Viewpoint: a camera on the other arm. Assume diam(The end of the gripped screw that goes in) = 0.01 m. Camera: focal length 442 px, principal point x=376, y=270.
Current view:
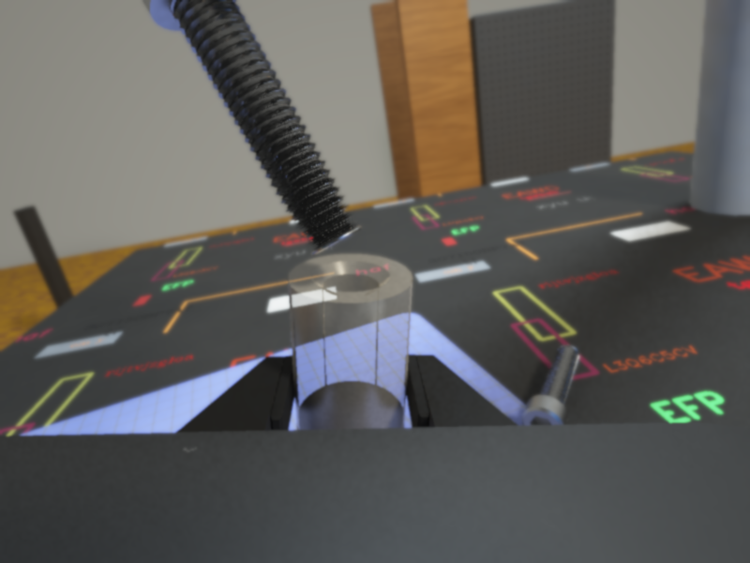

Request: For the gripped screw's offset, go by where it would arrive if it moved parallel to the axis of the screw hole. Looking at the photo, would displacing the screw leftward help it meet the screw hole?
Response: No
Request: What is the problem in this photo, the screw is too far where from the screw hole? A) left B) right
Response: A
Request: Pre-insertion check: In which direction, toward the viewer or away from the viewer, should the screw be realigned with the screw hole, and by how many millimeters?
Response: Away from the viewer, 5 mm
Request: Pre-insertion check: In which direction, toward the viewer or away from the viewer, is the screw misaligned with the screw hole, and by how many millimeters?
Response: Toward the viewer, 5 mm
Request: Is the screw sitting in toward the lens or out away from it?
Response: in
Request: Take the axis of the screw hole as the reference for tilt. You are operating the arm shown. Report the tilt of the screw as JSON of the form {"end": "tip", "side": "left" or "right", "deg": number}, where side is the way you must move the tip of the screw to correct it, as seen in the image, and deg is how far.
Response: {"end": "tip", "side": "left", "deg": 29}
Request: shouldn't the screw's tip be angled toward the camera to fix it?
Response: no
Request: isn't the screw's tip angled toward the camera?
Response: yes
